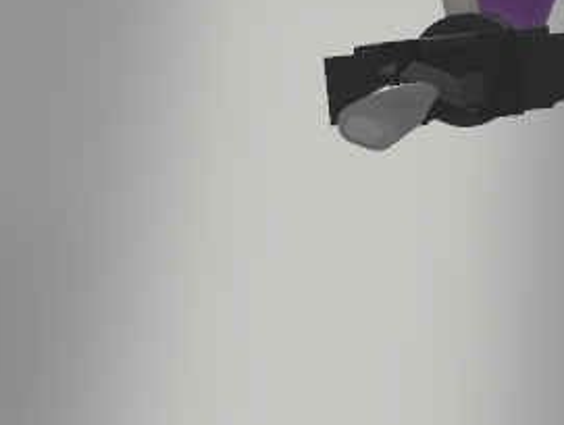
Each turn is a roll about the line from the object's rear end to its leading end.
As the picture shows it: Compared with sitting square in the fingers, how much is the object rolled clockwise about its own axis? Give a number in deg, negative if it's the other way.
26
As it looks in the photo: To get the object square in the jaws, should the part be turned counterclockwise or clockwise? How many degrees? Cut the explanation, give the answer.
Counterclockwise, 26°
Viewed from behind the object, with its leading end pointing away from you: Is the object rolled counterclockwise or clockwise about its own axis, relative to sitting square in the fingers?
Counterclockwise
